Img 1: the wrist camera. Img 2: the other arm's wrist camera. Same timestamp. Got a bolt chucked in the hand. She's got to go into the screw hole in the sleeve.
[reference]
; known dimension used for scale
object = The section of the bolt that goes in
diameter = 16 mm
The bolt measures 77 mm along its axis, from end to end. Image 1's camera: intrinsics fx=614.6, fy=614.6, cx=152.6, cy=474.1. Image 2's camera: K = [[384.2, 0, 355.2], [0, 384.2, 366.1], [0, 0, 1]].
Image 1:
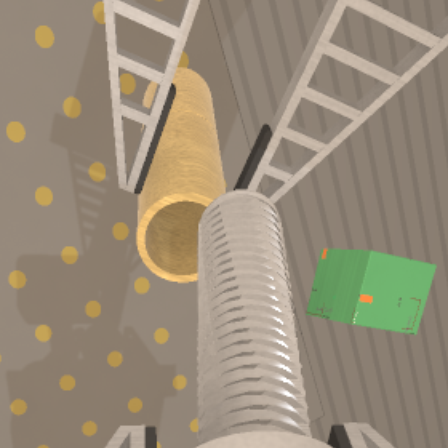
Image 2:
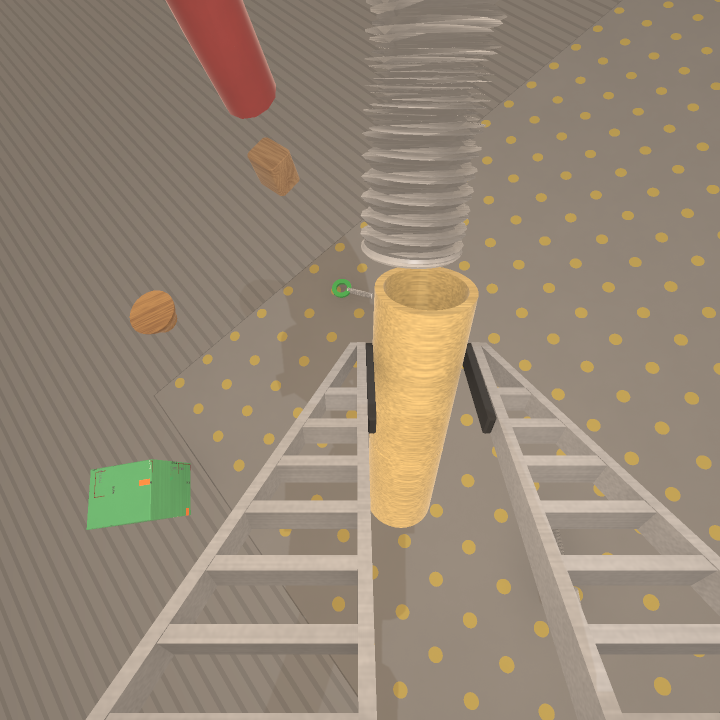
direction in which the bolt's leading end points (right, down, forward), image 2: [-0.02, 0.81, 0.59]
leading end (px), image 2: (410,250)
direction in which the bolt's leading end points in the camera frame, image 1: [0.05, -0.79, 0.61]
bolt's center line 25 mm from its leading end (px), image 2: (432,39)
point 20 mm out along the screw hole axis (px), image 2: (439,181)
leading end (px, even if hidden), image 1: (239,227)
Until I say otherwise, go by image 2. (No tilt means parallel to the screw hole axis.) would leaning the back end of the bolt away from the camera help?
no
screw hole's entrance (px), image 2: (425,287)
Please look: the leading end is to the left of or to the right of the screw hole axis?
left
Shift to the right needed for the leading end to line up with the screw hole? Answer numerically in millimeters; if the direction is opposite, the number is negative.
3.4
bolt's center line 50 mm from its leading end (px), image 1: (252,421)
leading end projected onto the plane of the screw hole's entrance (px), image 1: (233,195)
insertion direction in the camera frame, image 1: [0.01, -0.76, 0.65]
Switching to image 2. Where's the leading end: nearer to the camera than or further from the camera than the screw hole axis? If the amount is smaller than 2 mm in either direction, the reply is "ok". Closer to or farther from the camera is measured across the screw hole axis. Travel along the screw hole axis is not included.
nearer
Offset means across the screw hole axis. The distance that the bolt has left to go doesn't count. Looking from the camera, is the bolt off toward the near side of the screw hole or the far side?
Near side
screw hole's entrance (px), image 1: (184,240)
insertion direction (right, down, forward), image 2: [0.00, 0.76, 0.65]
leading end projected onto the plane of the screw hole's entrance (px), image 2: (403,322)
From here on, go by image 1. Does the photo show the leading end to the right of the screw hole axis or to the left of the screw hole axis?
right
